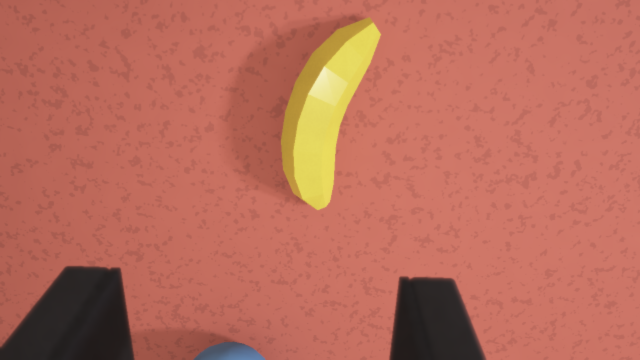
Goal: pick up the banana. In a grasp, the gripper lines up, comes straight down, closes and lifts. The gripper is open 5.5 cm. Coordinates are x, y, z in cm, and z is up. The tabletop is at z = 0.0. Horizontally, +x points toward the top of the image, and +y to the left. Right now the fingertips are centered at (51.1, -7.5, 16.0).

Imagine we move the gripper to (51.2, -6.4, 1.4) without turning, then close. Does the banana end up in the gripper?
No.

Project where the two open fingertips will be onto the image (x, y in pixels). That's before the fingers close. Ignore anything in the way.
(213, 106) and (330, 110)

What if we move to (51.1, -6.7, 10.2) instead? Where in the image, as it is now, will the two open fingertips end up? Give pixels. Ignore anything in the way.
(168, 191) and (344, 197)

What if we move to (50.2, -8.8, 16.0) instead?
(196, 347) and (451, 354)

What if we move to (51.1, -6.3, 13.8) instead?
(111, 255) and (334, 262)

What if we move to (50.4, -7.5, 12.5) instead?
(176, 250) and (375, 257)
